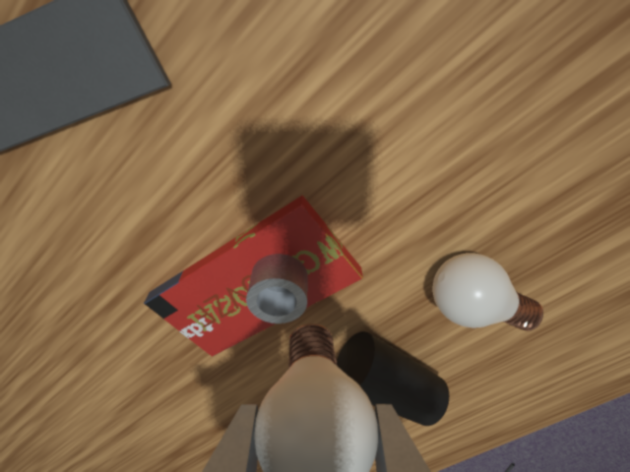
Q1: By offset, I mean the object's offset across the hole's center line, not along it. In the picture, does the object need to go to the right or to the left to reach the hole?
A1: It needs to go to the left.

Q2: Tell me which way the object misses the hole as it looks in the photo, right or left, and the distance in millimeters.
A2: Right, 11 millimeters

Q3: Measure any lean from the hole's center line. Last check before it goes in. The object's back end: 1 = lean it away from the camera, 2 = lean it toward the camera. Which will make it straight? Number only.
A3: 1

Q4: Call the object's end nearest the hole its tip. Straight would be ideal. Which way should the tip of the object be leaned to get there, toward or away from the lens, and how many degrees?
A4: Toward the lens, 6.2°

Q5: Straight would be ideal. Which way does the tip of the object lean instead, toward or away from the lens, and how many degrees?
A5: Away from the lens, 6.2°

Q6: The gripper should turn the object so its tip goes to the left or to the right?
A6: So the tip goes to the right.

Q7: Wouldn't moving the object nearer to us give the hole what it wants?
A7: No

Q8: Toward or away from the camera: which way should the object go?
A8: Away from the camera
